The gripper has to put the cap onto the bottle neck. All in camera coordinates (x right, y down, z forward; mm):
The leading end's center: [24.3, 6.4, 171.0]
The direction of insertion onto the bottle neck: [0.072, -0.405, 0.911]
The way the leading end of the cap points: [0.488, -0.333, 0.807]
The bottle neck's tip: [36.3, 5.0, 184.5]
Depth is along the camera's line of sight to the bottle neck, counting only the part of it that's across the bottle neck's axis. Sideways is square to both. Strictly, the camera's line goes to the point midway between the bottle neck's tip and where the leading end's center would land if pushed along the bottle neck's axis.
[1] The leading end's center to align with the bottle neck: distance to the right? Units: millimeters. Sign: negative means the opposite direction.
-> 10
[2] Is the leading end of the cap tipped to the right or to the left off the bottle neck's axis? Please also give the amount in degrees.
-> 24° right
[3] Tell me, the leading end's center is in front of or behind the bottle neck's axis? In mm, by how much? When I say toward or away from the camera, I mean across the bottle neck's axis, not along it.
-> 7 mm in front
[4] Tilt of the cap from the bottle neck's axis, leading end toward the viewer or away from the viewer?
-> away
